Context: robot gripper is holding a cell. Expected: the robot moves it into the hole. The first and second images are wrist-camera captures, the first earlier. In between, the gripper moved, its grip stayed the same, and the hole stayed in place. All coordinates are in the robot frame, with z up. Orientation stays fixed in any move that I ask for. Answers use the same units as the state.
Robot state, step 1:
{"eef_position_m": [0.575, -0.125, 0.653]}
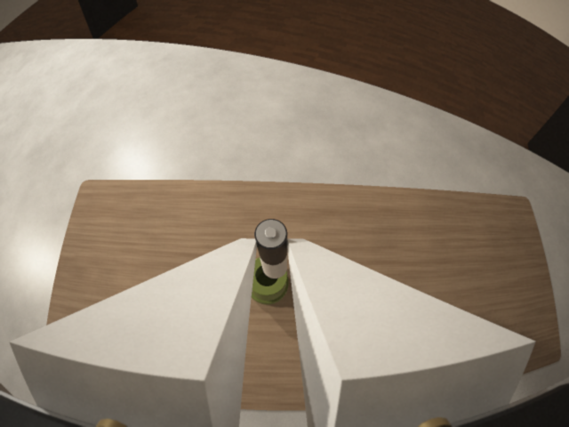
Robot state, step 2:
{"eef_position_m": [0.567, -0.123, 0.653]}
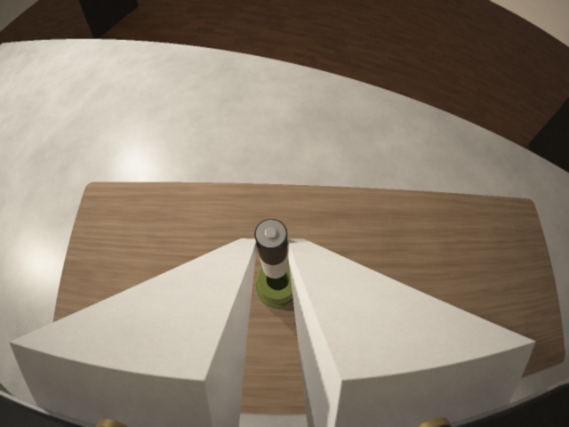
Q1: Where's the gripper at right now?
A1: [0.567, -0.123, 0.653]
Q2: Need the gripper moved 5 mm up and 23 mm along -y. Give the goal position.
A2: [0.567, -0.146, 0.658]
